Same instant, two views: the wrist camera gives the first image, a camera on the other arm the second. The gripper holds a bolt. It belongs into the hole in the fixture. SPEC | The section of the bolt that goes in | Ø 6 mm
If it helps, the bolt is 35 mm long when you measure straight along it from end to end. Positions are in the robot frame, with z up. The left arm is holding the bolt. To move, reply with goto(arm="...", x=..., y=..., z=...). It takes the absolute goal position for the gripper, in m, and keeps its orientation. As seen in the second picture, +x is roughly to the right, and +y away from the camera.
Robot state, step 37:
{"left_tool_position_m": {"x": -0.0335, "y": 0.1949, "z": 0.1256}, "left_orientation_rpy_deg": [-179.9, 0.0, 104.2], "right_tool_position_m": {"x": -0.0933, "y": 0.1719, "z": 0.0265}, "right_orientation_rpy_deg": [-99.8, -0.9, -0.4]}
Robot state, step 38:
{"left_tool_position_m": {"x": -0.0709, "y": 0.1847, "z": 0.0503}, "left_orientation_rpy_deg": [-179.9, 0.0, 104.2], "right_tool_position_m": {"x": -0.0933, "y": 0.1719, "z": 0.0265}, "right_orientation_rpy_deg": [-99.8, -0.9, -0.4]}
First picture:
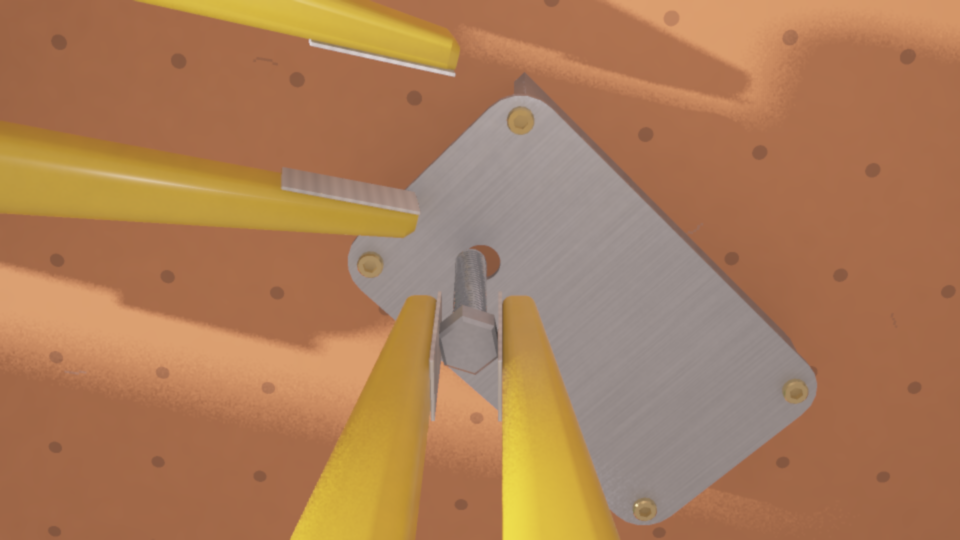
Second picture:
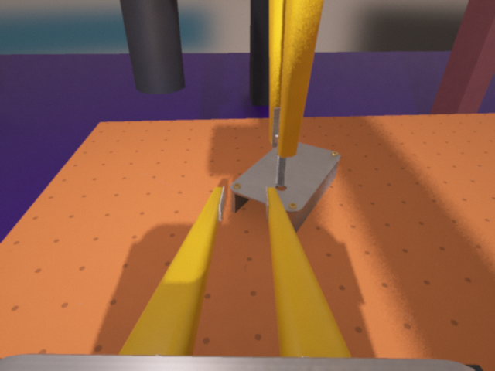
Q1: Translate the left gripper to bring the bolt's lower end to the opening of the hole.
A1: goto(arm="left", x=-0.0696, y=0.1870, z=0.0459)

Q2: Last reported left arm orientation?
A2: [-179.9, 0.0, 104.2]
